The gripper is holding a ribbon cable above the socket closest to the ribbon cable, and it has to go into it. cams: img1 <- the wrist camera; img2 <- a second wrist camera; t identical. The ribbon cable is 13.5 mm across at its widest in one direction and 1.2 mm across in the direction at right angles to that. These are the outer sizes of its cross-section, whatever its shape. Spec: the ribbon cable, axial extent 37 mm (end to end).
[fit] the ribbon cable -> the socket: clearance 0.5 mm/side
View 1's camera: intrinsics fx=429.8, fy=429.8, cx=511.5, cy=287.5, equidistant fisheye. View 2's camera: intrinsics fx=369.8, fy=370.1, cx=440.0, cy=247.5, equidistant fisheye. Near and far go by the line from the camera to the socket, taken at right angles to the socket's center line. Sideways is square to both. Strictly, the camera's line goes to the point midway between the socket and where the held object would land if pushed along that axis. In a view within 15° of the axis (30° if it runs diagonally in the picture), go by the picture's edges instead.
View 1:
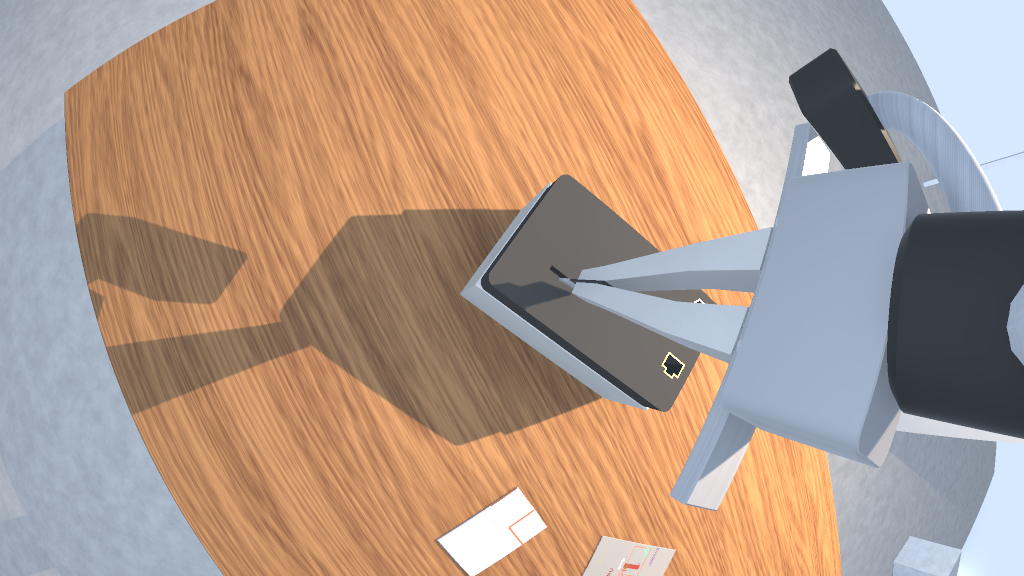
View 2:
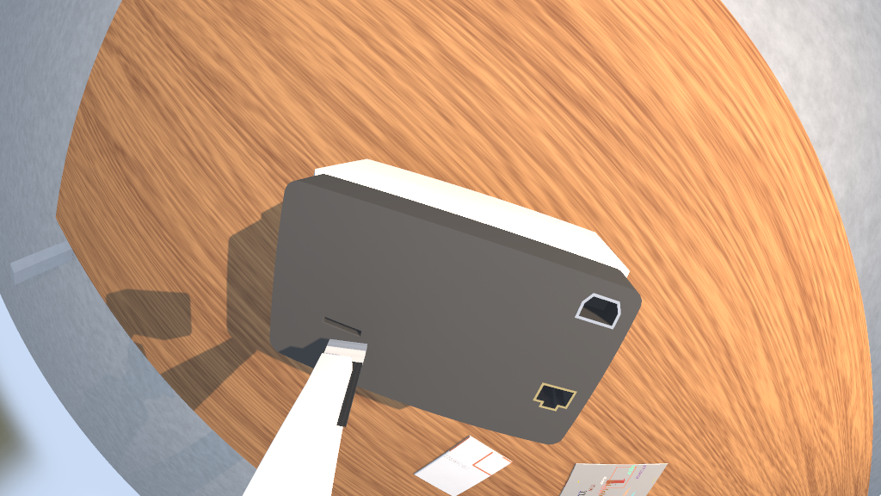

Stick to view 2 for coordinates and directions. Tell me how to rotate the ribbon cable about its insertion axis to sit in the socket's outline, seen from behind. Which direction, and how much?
Clockwise, 10 degrees
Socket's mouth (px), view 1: (562, 276)
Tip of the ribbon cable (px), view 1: (570, 285)
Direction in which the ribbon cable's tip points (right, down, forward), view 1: [-0.38, -0.04, 0.93]
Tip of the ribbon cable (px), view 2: (348, 342)
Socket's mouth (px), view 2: (341, 326)
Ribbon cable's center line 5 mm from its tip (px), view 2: (345, 351)
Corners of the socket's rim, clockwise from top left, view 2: (323, 317), (360, 331), (359, 336), (323, 321)
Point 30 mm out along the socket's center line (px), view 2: (301, 374)
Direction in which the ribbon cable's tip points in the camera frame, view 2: [0.00, -0.38, 0.93]
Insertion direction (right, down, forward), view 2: [0.17, -0.29, 0.94]
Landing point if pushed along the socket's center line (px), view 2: (352, 337)
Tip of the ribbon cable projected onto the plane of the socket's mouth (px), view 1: (567, 286)
